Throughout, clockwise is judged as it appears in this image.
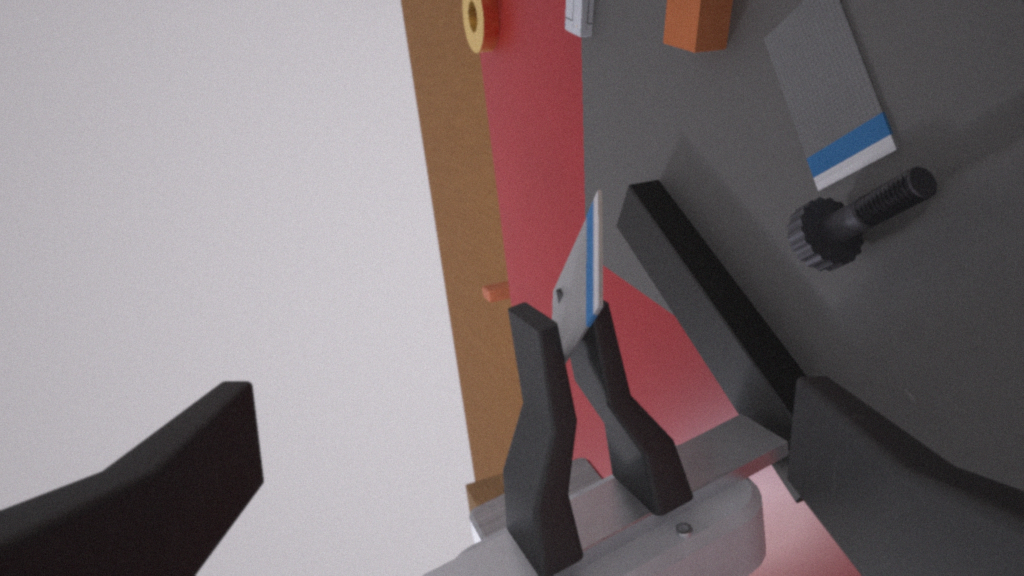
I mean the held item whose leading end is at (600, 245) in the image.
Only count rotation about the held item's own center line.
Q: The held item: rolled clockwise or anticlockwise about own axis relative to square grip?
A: Clockwise
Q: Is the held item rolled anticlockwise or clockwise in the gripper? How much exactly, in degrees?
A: Clockwise, 29°
